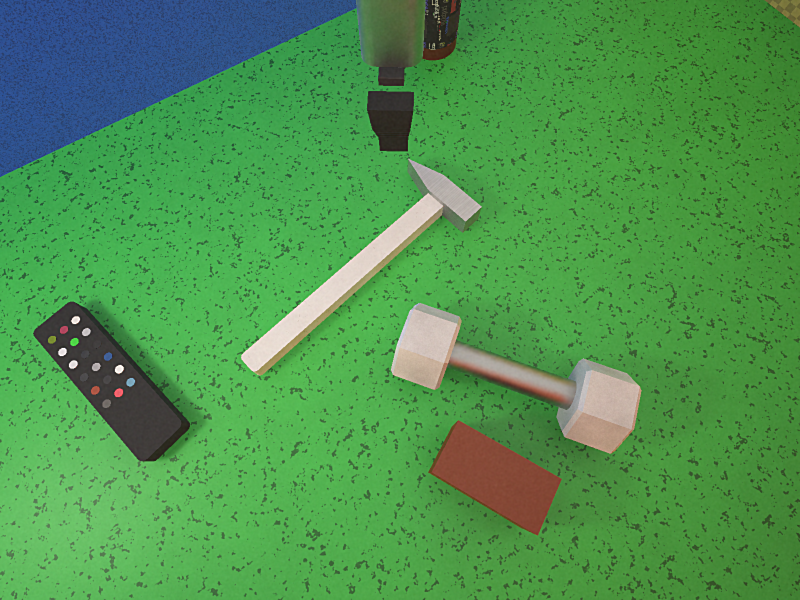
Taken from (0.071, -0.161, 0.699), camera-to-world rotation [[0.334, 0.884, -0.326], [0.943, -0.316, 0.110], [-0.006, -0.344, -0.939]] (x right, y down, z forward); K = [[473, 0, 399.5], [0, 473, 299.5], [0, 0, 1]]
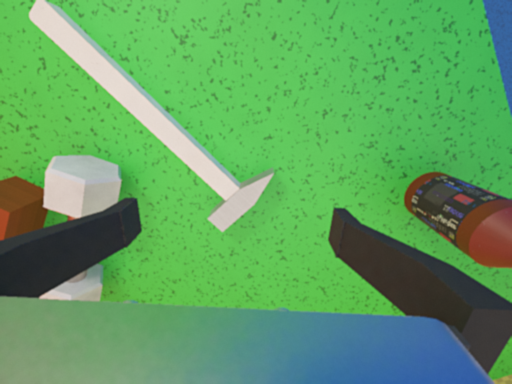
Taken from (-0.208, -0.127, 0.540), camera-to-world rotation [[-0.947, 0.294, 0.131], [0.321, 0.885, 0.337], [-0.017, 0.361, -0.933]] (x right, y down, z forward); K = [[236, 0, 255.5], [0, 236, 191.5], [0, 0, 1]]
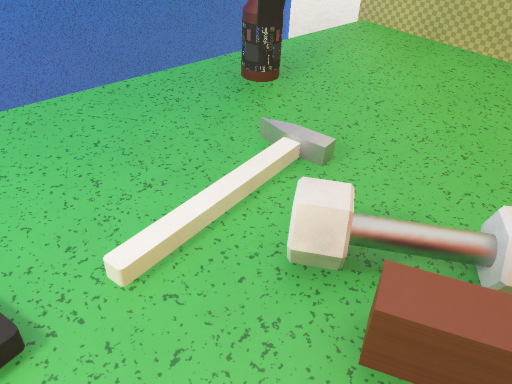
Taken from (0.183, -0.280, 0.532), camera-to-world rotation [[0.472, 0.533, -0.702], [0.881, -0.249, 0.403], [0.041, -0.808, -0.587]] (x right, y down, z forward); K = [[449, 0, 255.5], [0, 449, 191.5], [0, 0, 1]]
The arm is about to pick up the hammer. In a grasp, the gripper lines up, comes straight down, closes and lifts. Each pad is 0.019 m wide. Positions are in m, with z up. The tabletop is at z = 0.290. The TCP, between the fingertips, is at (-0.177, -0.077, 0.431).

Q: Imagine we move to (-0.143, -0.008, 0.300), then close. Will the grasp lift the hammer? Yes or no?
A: No
